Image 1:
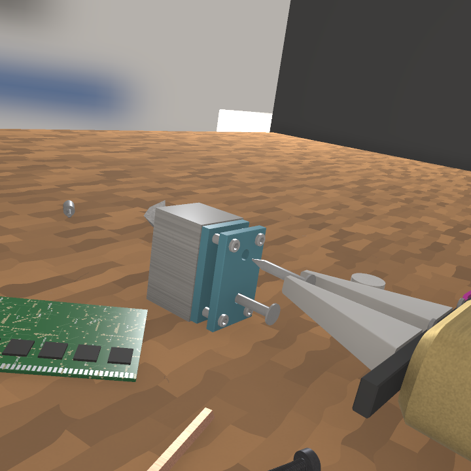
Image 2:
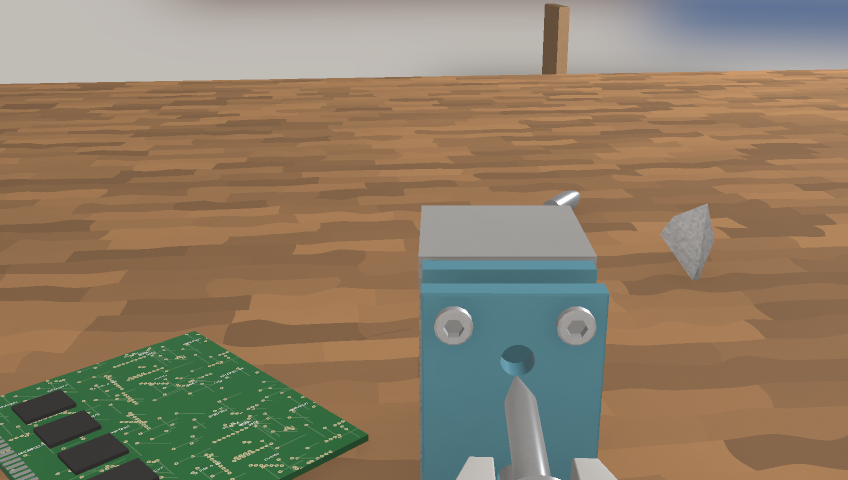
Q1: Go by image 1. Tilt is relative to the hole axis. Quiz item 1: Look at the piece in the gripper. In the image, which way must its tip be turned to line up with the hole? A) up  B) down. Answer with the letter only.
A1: B
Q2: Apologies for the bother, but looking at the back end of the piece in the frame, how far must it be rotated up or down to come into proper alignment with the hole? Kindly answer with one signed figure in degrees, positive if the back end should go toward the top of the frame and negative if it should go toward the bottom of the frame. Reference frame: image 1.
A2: +3°
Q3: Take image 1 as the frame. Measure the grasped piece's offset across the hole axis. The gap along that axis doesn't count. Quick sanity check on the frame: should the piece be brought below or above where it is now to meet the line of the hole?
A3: Above
